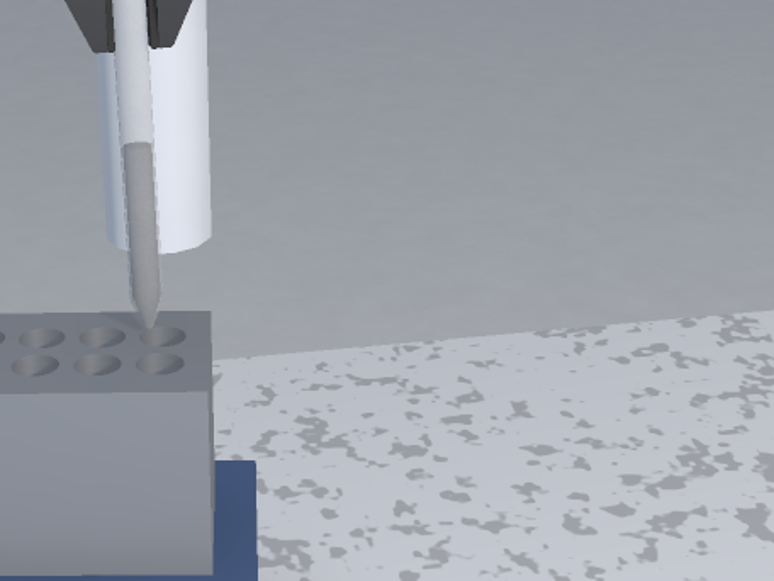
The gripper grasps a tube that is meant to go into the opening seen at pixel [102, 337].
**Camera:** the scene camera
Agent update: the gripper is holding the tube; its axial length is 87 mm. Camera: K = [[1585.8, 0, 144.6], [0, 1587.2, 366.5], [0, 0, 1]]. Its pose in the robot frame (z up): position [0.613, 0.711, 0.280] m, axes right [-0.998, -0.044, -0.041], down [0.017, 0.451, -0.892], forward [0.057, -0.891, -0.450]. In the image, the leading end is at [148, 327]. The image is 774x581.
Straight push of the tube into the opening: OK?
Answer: Not yet. Tilt the tube's back end 5 deg to the near side, pivoting on its leading end. Shift the tube 12.3 mm left. Then push it straight in.
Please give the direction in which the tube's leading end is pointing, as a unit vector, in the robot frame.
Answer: [-0.02, 0.09, -1.00]
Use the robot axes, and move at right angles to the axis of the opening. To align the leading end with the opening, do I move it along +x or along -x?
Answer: +x
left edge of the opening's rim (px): [78, 338]
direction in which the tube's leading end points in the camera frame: [0.06, 0.93, 0.37]
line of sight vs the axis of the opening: 64 deg
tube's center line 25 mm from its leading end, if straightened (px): [144, 238]
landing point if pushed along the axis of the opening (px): [148, 335]
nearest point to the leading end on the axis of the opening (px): [101, 329]
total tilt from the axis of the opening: 5 deg
